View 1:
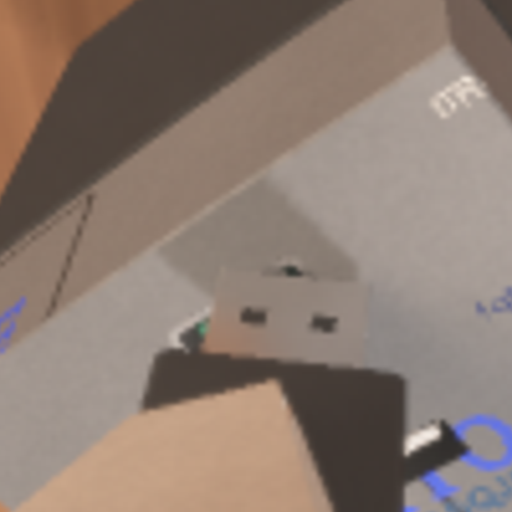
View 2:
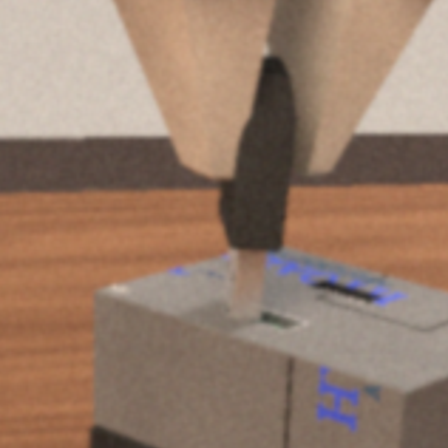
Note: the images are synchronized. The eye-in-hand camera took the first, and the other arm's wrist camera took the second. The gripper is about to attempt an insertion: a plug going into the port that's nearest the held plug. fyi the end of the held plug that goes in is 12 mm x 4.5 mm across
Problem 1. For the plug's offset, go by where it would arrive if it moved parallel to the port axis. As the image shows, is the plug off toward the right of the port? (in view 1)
Yes
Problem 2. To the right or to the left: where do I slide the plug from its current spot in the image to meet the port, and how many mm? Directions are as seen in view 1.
To the left, 3.2 mm
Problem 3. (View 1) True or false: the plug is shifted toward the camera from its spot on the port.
True
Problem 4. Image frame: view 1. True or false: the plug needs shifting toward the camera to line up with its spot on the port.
False
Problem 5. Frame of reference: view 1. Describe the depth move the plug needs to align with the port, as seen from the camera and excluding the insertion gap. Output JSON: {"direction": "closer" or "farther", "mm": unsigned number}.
{"direction": "farther", "mm": 3.3}
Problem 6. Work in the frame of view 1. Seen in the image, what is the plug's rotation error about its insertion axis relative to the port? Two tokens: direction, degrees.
clockwise 42.6
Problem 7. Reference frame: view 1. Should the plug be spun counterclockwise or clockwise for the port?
Counterclockwise
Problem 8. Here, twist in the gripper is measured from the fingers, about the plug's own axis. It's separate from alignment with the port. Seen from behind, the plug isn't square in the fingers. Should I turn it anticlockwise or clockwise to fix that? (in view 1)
anticlockwise
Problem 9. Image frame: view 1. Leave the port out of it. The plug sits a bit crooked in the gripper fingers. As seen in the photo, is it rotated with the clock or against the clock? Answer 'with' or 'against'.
with
